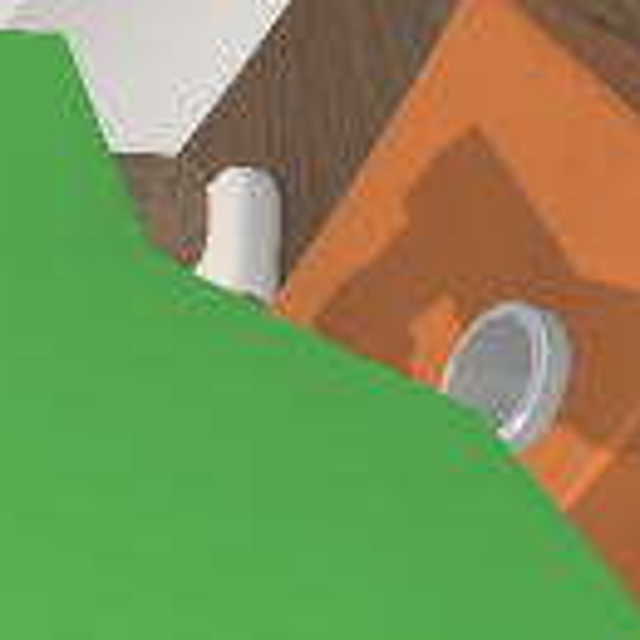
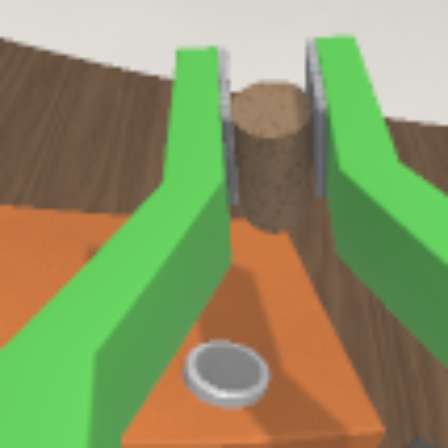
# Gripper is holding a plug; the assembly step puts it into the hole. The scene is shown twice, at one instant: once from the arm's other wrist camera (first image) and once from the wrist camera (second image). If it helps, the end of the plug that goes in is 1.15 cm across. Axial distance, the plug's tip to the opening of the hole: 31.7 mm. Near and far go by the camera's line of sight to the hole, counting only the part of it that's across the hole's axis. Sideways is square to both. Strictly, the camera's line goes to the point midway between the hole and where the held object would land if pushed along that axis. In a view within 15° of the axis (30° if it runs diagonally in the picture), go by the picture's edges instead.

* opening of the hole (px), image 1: (488, 377)
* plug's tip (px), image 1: (186, 213)
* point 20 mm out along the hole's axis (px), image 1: (304, 325)
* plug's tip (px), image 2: (275, 210)
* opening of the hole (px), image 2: (228, 367)
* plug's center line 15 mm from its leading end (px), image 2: (273, 152)
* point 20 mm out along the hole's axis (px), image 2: (255, 288)
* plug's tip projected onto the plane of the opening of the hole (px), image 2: (233, 339)
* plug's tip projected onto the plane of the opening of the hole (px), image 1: (478, 311)
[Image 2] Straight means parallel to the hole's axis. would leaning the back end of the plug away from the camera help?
yes
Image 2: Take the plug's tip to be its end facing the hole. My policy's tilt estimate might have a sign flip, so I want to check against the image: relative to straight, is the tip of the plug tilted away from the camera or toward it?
The tip is tilted away from the camera.
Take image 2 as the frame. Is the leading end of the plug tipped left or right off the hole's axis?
right
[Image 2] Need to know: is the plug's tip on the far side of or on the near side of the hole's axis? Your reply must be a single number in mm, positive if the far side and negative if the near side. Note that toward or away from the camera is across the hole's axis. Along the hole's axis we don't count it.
7.7
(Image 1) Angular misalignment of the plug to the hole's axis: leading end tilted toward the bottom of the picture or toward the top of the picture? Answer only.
up
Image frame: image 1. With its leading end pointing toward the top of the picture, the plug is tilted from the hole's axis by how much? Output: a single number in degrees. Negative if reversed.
21.8
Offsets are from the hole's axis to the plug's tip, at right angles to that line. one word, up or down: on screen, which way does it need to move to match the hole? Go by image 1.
down
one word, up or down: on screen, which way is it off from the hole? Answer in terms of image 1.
up
